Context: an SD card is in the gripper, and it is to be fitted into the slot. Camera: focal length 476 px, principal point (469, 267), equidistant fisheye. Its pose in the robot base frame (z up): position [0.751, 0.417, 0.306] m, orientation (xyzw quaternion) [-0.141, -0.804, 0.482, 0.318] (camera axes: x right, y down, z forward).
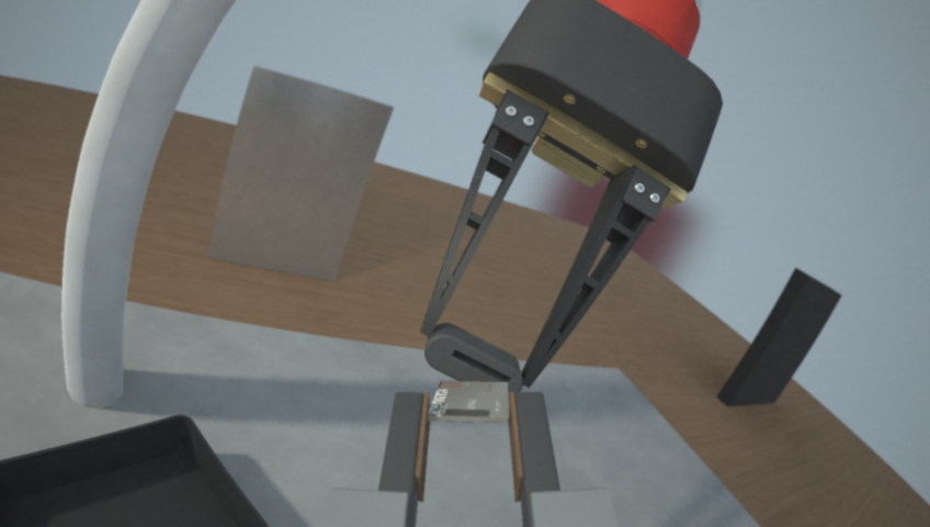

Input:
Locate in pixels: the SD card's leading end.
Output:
(473, 384)
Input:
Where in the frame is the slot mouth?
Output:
(482, 367)
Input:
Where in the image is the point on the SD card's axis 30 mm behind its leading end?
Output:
(468, 416)
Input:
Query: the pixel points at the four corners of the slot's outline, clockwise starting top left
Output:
(455, 350), (511, 379), (508, 384), (451, 356)
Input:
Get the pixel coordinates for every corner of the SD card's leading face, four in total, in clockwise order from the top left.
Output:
(440, 380), (507, 382), (507, 387), (440, 386)
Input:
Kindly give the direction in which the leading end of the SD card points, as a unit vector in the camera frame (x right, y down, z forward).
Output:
[0.06, -0.09, 0.99]
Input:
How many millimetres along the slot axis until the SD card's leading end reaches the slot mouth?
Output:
11.3 mm
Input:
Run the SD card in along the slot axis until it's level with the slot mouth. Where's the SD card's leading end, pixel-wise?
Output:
(473, 372)
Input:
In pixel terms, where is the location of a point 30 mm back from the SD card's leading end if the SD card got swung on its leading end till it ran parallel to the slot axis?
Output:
(474, 424)
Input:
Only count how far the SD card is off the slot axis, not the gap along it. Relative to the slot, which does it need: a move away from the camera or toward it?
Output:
toward
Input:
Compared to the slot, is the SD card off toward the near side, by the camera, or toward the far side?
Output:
Toward the far side, 1.6 mm.
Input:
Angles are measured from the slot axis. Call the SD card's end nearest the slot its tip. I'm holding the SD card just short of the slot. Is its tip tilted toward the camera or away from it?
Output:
Away from the camera.
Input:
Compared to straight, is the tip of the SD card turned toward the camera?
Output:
No
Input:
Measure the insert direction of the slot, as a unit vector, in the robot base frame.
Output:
[-0.62, -0.76, -0.18]
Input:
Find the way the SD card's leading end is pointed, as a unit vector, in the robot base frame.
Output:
[-0.69, -0.69, -0.23]
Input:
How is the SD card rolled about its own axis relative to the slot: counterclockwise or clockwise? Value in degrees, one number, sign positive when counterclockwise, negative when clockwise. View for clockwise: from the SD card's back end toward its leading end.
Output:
28.7
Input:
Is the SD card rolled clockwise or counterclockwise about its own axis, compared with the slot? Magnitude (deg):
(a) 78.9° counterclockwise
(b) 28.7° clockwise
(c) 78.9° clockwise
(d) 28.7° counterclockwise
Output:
d
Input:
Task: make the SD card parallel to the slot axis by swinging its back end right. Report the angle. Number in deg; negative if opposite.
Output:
3.4
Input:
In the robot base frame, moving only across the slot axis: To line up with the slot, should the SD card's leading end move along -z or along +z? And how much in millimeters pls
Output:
+z, 2.8 mm
